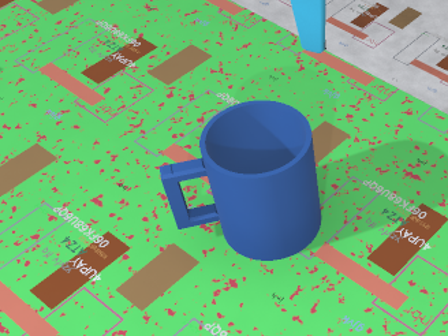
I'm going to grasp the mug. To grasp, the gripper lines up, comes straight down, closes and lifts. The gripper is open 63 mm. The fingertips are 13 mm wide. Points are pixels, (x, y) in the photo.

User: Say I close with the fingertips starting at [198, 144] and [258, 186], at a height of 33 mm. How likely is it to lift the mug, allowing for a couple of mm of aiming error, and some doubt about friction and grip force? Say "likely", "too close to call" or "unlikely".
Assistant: likely
